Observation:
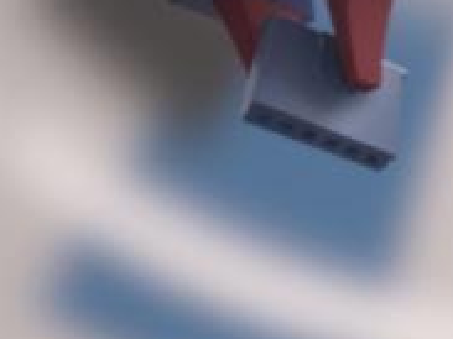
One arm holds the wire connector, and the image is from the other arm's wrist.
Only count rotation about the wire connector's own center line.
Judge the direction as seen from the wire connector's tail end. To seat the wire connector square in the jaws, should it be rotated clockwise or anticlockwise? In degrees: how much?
31.9° anticlockwise
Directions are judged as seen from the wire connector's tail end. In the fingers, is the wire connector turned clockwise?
Yes
